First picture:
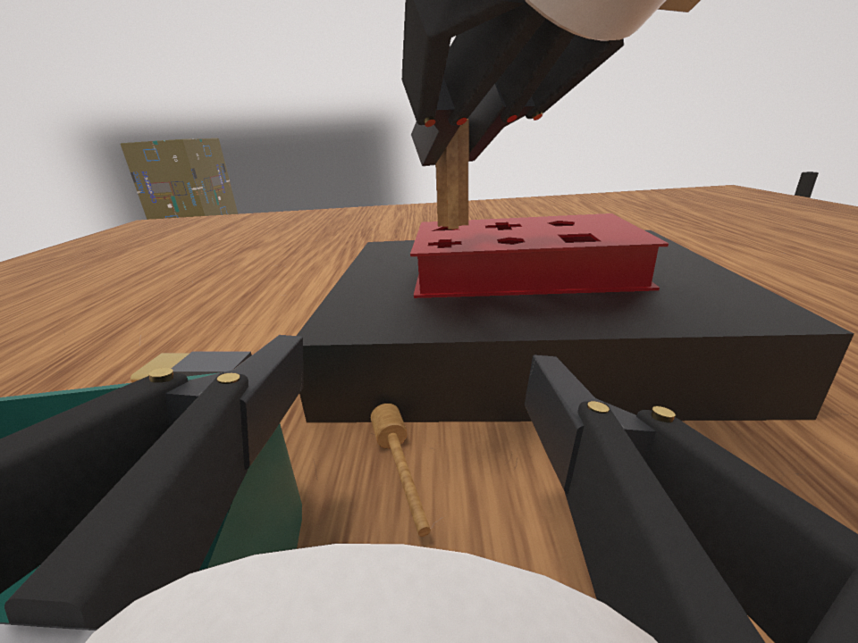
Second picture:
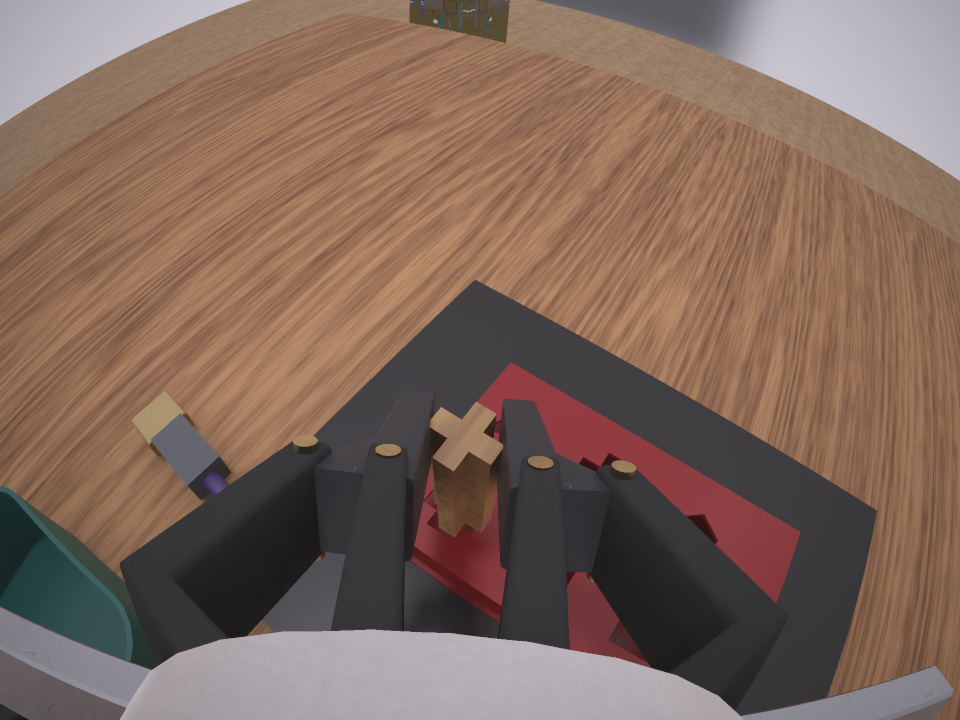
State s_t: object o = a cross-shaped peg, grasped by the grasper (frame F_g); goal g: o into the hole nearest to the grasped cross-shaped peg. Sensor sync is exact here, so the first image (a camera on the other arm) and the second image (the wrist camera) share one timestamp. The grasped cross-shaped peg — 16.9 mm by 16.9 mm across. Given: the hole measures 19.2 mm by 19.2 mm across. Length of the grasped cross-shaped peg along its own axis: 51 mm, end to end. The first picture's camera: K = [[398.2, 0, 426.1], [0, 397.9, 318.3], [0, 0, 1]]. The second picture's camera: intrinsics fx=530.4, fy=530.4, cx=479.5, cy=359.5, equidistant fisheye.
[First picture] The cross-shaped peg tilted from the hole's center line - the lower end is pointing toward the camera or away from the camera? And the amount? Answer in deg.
away, 3 degrees
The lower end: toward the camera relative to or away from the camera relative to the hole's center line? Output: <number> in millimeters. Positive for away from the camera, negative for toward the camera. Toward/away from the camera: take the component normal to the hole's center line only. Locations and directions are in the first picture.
-3
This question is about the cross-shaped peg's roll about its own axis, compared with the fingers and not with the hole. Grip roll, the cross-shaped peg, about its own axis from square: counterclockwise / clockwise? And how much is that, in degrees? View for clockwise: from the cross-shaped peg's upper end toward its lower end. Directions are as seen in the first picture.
clockwise, 30 degrees
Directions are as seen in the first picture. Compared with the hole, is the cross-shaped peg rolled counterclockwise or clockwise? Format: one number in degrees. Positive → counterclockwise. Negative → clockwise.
2
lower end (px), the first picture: [453, 224]
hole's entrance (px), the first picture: [444, 243]
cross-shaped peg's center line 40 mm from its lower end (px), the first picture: [451, 145]
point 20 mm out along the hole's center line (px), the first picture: [443, 207]
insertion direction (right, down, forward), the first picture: [0.06, 0.90, 0.43]
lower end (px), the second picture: [462, 510]
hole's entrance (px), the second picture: [453, 508]
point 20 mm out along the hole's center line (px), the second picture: [455, 483]
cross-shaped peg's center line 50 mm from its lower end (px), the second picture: [465, 438]
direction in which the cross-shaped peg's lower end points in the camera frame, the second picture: [-0.04, 0.57, 0.82]
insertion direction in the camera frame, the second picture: [-0.06, 0.61, 0.79]
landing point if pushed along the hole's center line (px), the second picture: [461, 523]
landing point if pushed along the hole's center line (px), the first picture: [453, 244]
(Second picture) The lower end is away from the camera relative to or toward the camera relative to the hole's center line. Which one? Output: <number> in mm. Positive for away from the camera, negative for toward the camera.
-5
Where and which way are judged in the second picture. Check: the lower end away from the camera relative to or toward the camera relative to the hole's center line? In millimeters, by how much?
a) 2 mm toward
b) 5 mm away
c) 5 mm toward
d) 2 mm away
c
